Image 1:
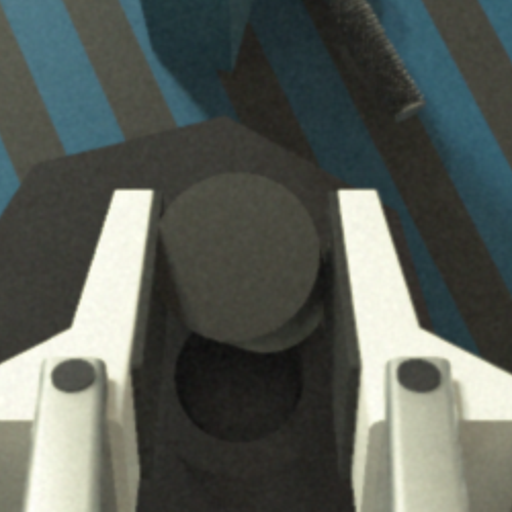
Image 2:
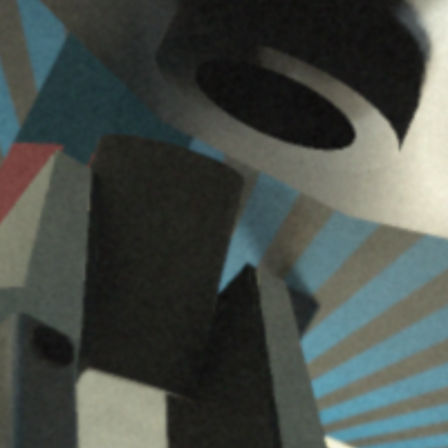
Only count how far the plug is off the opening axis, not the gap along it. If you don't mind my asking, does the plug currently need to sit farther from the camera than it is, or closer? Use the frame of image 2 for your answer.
closer
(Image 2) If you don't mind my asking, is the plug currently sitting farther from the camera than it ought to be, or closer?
farther
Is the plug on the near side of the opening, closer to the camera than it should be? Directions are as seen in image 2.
No
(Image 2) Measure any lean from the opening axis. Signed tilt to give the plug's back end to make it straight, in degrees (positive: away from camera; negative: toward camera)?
-3.8°
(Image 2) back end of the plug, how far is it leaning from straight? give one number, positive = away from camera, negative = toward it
+3.8°
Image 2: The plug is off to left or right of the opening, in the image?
Left
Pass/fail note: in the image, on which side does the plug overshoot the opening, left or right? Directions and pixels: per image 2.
Left
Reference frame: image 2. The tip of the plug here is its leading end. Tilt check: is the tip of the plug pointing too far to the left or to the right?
left
